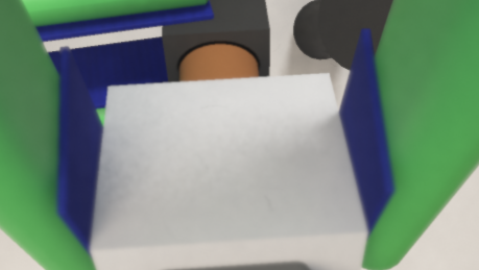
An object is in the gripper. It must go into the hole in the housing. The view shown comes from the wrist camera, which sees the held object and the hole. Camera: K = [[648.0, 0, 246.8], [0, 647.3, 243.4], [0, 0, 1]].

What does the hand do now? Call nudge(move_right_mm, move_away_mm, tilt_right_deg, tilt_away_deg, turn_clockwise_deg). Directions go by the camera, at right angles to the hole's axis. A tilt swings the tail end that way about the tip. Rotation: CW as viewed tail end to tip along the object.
nudge(0.0, 0.3, 0, 0, 0)
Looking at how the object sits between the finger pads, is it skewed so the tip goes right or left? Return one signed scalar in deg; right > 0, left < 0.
0.1
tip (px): [218, 67]
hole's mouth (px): [218, 67]
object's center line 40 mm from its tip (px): [227, 209]
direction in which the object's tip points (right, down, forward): [-0.07, -0.77, 0.63]
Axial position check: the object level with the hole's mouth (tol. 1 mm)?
yes
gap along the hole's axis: 0.0002 m
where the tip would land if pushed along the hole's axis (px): [218, 66]
